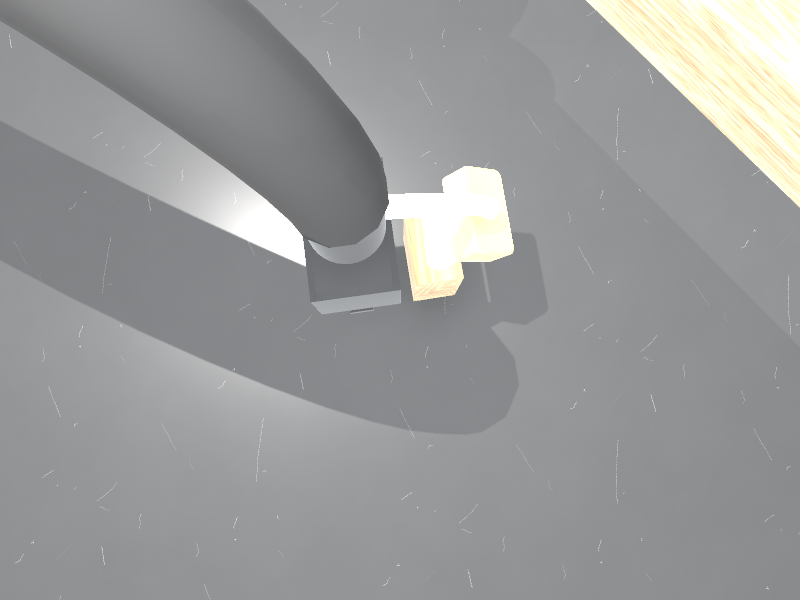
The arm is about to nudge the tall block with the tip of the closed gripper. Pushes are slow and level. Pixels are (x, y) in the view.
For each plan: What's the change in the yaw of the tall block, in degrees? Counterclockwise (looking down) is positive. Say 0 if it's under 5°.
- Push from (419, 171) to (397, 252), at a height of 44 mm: 51
